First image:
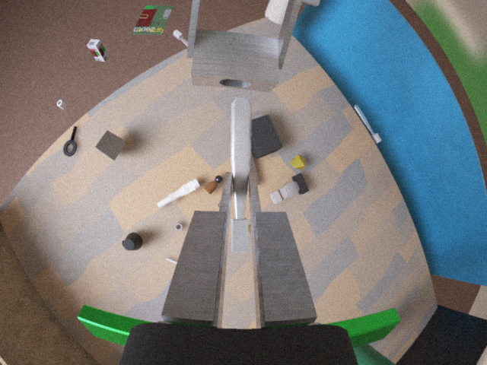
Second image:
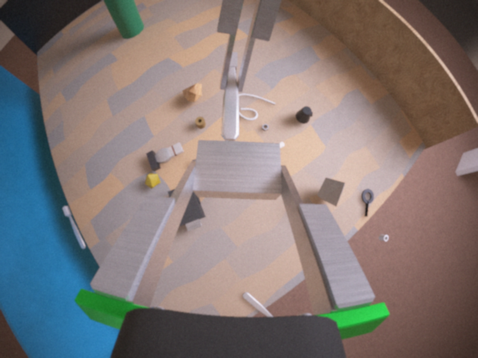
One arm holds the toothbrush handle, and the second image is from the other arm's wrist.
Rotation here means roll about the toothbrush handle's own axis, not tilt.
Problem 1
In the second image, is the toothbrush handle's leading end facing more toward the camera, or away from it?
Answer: Toward
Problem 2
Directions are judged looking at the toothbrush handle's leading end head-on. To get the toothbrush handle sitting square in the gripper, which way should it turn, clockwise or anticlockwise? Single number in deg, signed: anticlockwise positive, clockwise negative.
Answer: -10
